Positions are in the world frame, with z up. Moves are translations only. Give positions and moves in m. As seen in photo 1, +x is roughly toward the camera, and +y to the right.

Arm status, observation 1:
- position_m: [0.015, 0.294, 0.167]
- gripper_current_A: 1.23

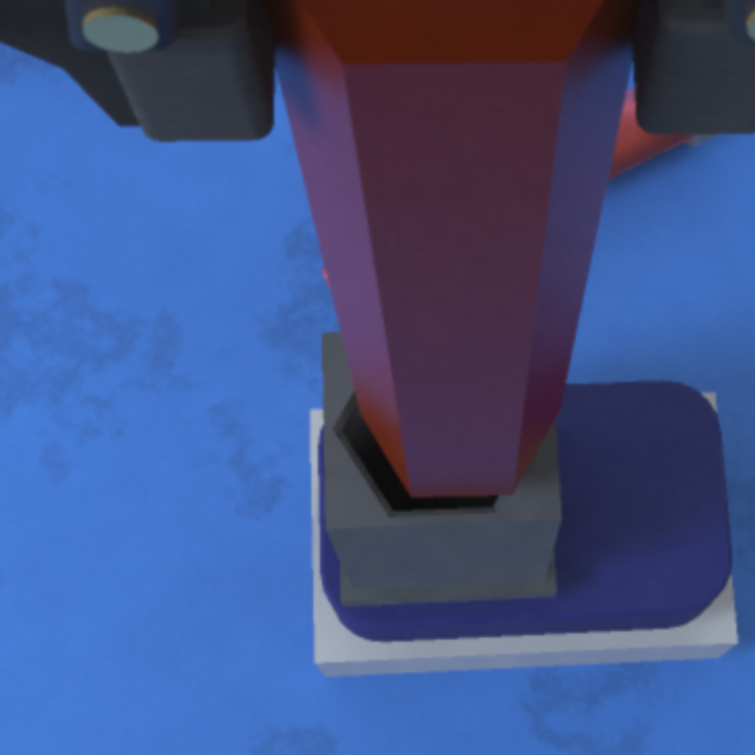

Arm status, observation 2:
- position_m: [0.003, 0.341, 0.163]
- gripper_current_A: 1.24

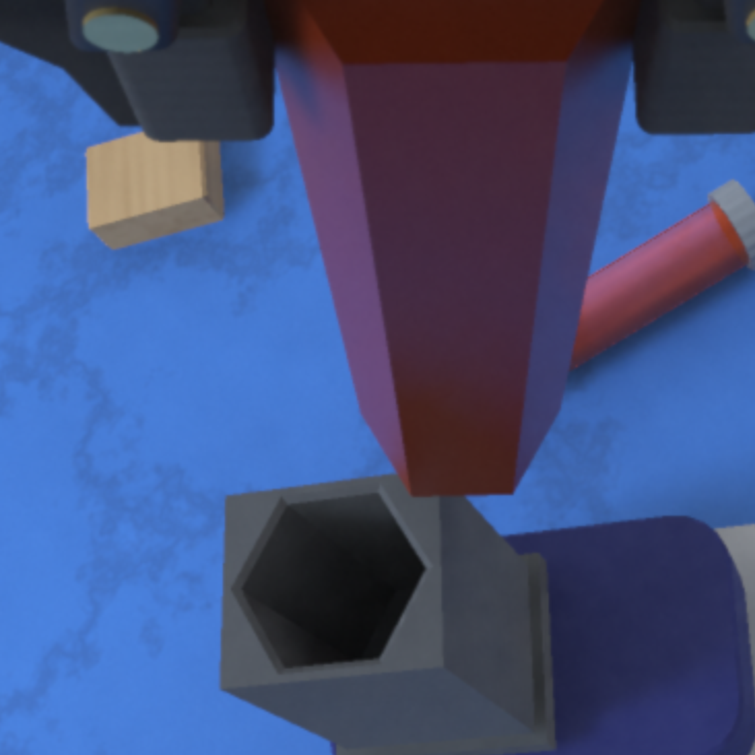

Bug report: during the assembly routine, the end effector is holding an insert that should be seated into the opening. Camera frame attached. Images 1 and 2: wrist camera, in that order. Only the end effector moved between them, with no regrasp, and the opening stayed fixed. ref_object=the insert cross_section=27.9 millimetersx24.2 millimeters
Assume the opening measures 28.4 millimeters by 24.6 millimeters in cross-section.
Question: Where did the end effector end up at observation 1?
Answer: [0.015, 0.294, 0.167]
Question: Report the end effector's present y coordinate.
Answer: 0.341 m
